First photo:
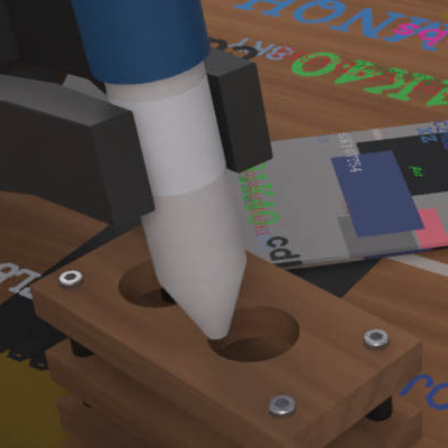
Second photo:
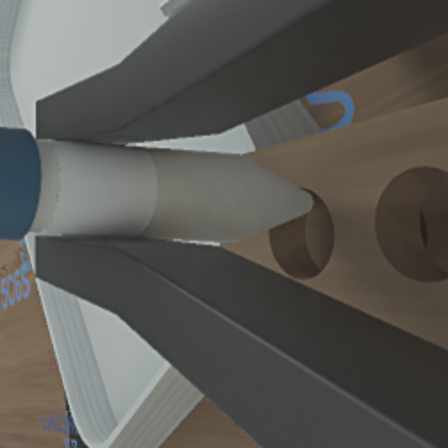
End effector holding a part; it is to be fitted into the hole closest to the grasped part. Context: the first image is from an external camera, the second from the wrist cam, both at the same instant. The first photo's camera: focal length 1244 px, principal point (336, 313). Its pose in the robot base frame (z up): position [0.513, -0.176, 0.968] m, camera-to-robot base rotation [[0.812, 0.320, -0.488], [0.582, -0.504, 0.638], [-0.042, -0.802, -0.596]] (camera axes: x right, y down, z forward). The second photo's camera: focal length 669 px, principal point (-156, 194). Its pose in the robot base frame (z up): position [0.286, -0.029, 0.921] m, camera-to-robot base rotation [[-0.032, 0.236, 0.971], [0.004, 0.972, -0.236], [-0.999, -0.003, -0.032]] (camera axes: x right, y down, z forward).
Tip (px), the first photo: (217, 332)
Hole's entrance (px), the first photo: (253, 333)
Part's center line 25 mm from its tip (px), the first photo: (186, 206)
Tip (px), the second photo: (304, 202)
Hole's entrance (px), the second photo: (299, 233)
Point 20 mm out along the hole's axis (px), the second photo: (185, 233)
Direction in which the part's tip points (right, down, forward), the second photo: [0.99, 0.06, 0.12]
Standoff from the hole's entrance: 1.3 mm
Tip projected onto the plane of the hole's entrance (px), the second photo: (311, 202)
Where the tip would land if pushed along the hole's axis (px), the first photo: (218, 338)
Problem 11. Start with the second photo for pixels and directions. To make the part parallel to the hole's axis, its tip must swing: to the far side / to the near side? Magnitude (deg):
5 degrees to the near side
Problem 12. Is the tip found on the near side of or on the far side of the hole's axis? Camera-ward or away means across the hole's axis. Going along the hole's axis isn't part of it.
Near side
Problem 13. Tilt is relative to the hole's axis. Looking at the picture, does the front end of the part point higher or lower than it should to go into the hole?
lower
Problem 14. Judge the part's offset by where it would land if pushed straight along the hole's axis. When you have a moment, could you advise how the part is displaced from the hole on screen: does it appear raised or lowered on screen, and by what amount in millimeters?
Raised, 5.2 mm
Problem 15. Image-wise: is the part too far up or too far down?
Too far up
